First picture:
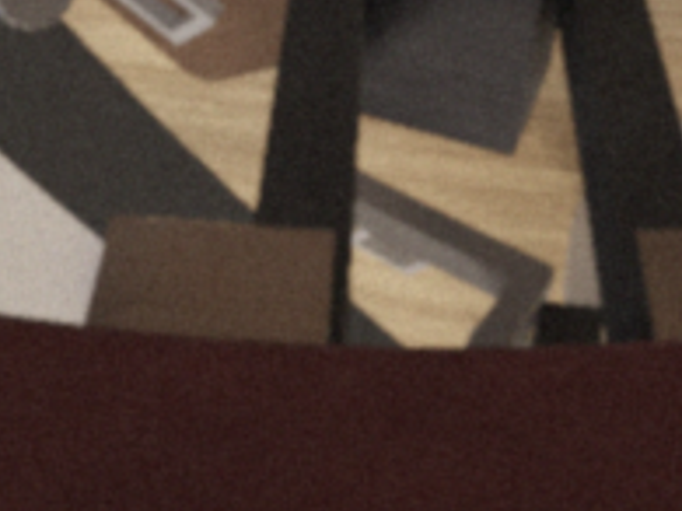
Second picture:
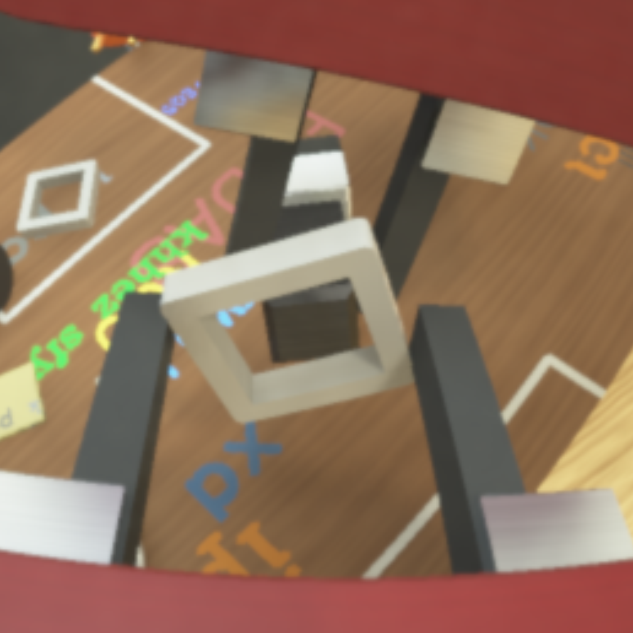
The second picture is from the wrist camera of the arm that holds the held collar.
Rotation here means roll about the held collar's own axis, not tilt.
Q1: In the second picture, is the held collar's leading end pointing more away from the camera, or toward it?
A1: away

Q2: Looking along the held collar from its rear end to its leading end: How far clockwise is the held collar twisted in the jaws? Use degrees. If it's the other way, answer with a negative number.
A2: -23

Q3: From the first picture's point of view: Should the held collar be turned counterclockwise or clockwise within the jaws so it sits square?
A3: counterclockwise

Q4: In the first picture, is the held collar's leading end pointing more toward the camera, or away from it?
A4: toward

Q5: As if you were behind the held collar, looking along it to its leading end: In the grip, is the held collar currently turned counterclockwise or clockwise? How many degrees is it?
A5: 23° counterclockwise
